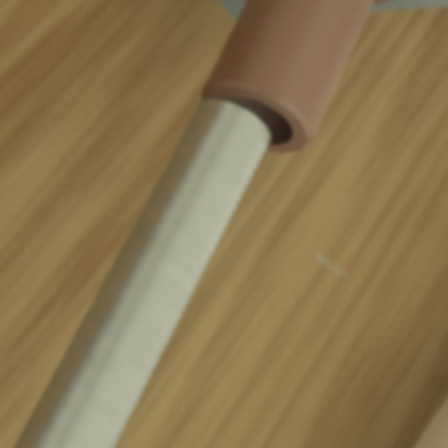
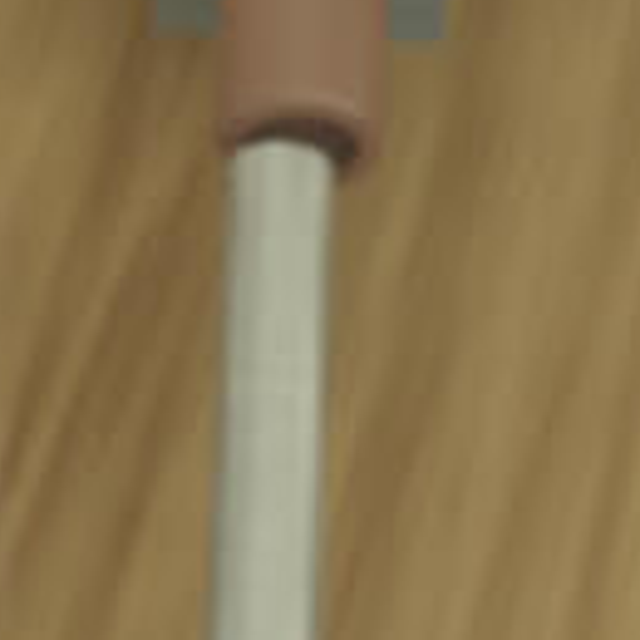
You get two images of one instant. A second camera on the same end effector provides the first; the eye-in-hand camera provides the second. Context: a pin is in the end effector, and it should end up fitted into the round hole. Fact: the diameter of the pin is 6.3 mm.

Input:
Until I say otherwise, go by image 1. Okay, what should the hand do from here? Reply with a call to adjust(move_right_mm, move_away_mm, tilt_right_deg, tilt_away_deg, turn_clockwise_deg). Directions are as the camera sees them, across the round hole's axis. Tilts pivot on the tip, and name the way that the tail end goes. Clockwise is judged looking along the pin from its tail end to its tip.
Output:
adjust(1.3, 0.2, 2, -2, 0)
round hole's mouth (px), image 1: [254, 120]
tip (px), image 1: [238, 114]
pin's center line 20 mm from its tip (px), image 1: [130, 320]
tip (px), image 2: [280, 159]
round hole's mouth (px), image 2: [301, 148]
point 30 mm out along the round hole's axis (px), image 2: [288, 630]
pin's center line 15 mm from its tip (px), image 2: [271, 397]
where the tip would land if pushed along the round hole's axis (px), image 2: [280, 155]
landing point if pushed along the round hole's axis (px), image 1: [239, 112]
